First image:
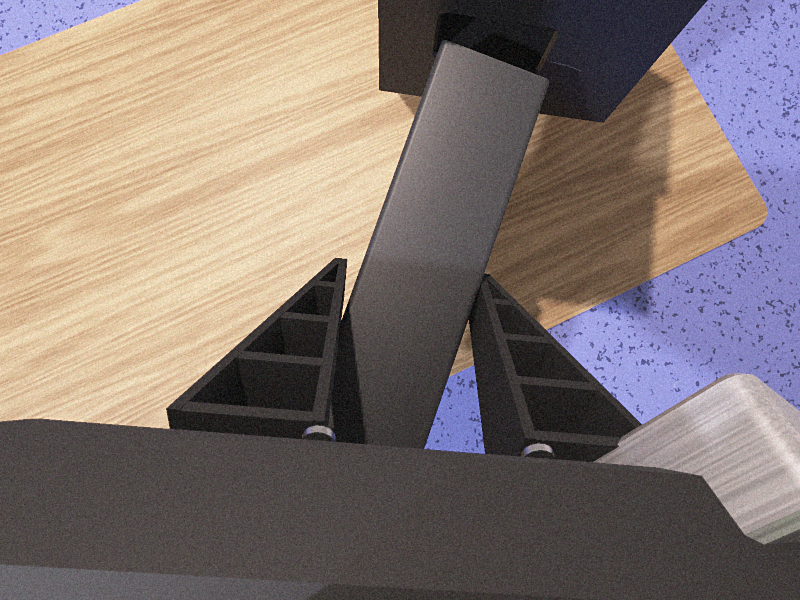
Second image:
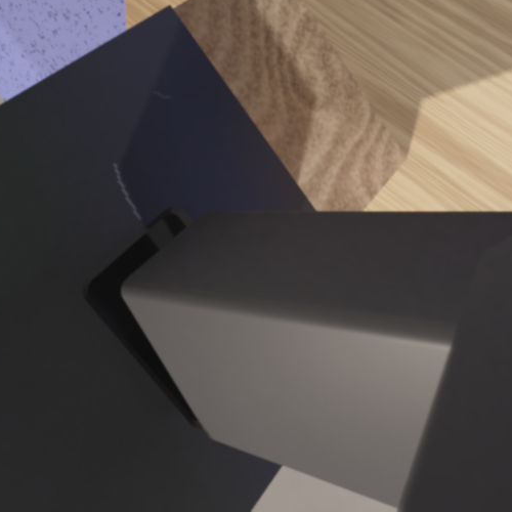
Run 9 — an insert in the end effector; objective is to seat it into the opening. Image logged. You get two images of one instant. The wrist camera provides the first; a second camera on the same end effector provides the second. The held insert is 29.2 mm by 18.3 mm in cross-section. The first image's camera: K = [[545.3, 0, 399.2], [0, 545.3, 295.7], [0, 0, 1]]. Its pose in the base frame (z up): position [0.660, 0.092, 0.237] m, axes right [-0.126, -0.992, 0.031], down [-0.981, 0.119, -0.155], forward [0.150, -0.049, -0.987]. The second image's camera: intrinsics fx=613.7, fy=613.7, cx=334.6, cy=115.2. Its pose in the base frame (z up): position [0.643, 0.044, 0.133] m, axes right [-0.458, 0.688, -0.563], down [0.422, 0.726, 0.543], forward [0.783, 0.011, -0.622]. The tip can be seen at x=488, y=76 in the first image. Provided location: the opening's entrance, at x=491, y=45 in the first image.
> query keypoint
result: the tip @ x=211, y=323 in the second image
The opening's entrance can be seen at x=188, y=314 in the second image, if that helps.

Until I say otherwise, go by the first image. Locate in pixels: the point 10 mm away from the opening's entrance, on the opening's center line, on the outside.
x=487, y=78
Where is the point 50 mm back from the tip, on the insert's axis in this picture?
x=427, y=251
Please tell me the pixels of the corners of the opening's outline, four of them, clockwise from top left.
x=441, y=14, x=556, y=31, x=536, y=72, x=435, y=57
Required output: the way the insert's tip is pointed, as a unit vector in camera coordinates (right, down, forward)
[0.33, -0.94, 0.07]
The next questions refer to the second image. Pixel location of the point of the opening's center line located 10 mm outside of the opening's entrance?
x=217, y=316
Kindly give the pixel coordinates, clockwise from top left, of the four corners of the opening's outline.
x=84, y=288, x=175, y=208, x=275, y=337, x=201, y=427
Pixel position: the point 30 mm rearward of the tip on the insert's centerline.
x=372, y=352
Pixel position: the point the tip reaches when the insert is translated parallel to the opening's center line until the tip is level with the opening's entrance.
x=182, y=320
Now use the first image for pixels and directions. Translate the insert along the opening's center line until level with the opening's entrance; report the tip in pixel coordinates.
x=492, y=42
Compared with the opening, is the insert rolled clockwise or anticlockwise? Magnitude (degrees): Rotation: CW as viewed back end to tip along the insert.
clockwise, 4°
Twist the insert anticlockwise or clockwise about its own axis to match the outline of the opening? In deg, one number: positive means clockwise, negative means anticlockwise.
-4
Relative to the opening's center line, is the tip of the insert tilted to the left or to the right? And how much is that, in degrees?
right, 12°
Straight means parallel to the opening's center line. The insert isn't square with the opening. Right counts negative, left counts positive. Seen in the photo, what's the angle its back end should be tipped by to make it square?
-12°
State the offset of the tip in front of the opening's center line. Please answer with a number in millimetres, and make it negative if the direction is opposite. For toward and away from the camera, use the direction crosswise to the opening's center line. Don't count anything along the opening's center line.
1.3
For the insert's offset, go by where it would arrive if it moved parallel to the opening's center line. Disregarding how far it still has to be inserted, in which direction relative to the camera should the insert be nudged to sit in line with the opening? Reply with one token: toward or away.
away
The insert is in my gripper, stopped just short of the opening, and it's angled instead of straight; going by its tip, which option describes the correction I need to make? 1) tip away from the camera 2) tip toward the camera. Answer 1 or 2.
1
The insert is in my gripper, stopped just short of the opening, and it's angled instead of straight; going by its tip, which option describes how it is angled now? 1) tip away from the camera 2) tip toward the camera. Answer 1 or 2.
2
